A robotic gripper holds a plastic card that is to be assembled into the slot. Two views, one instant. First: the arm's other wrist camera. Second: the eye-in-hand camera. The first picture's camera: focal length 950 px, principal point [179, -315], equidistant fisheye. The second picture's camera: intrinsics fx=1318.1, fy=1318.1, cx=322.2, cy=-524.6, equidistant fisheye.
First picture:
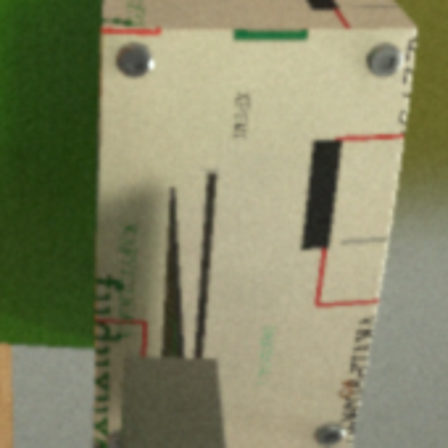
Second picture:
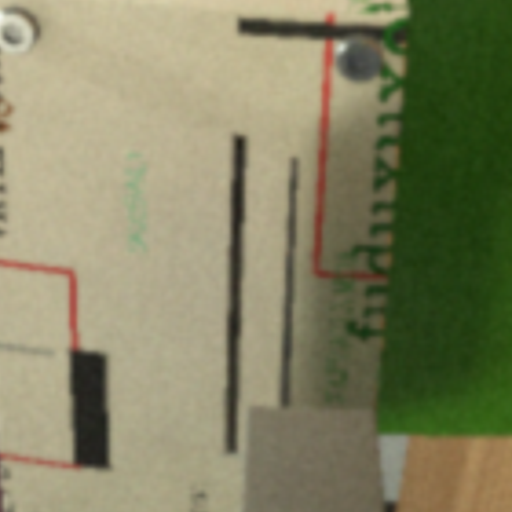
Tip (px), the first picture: [166, 309]
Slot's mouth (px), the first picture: [203, 295]
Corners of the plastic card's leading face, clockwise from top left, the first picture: [169, 192], [175, 193], [162, 408], [158, 408]
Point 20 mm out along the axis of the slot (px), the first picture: [212, 362]
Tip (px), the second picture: [286, 325]
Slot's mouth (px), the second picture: [234, 307]
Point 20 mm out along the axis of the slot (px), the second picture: [220, 399]
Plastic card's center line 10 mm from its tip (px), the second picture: [284, 373]
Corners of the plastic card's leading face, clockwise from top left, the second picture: [290, 165], [297, 165], [282, 461], [276, 460]
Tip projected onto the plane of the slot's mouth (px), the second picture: [287, 309]
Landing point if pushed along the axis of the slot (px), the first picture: [165, 297]
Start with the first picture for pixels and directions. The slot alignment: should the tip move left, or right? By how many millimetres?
6.9 mm right
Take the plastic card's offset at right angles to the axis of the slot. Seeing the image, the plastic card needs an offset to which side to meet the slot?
The right
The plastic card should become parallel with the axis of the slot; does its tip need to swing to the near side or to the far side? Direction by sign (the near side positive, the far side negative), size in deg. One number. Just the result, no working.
1
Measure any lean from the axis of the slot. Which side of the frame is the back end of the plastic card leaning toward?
Left
